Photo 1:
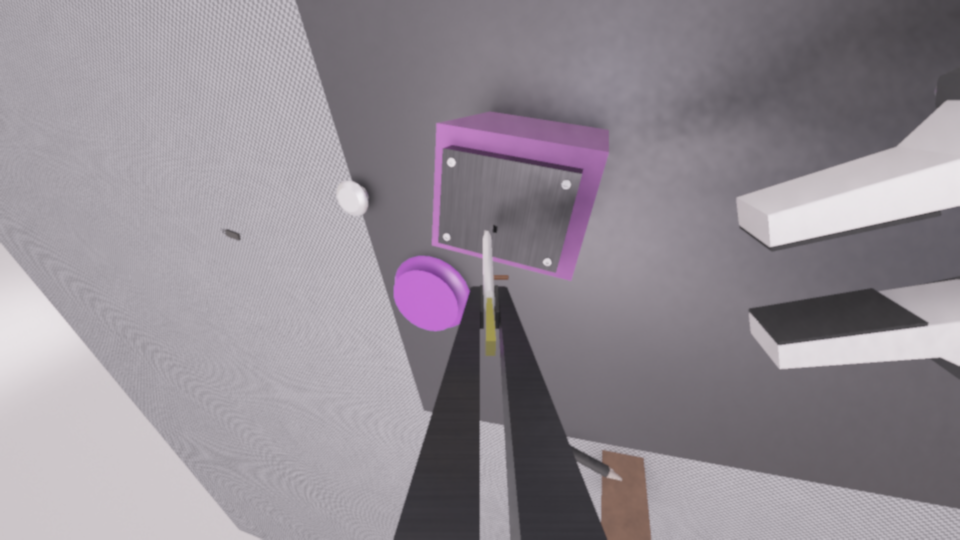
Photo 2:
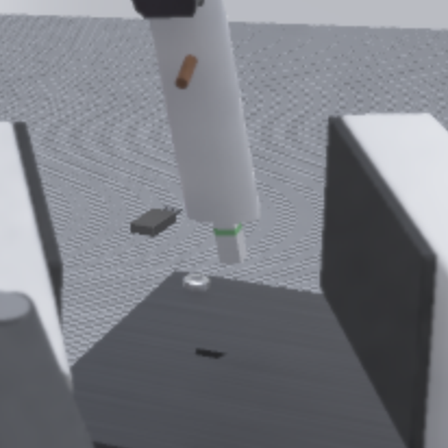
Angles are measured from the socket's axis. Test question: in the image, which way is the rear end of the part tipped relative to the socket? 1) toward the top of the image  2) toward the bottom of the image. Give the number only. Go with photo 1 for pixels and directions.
2
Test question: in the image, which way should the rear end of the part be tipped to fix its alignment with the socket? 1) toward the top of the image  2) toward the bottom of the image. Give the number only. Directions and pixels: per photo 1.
1
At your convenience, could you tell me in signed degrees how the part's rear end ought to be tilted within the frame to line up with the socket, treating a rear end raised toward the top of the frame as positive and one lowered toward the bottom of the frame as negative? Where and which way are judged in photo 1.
+6°
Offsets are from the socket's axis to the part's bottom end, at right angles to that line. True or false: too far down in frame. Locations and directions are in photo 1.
False
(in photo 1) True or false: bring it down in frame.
True
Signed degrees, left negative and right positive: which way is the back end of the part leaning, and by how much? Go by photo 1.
+18°
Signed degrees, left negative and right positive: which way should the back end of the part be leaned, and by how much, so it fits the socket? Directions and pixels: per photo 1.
-18°
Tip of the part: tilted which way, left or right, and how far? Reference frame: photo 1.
18° to the left
